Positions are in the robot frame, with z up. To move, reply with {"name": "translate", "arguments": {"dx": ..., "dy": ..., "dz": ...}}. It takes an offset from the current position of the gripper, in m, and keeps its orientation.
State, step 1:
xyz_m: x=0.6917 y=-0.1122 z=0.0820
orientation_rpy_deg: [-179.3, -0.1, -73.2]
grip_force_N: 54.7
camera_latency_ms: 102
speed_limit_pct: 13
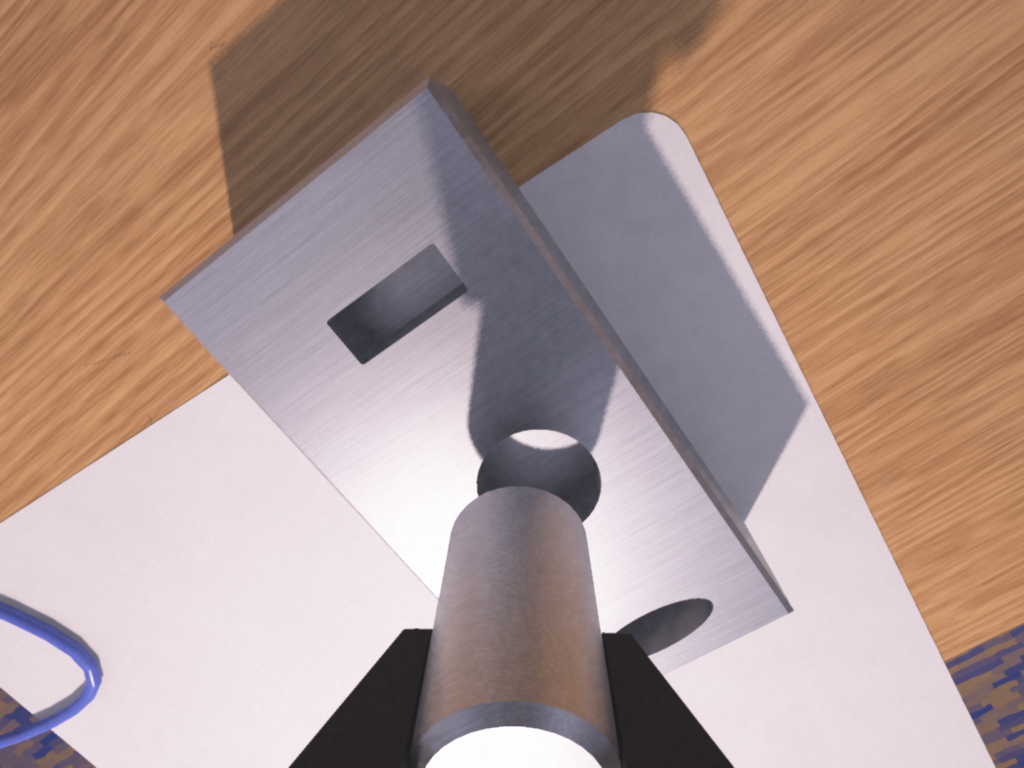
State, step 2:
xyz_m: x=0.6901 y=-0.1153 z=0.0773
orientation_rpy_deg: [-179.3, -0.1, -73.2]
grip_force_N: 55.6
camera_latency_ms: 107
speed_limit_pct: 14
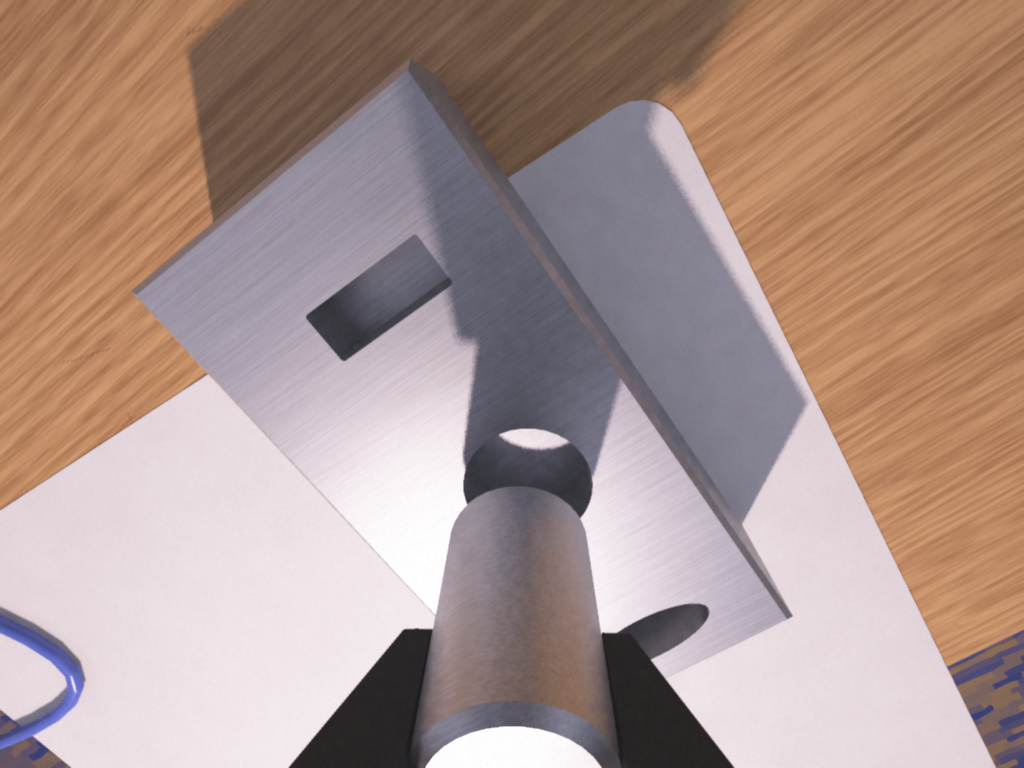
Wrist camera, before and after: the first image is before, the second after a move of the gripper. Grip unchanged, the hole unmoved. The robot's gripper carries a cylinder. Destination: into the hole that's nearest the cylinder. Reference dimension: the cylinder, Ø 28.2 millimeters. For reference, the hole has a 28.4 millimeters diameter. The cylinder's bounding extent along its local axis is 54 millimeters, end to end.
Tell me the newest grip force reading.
55.6 N
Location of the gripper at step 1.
x=0.6917 y=-0.1122 z=0.0820
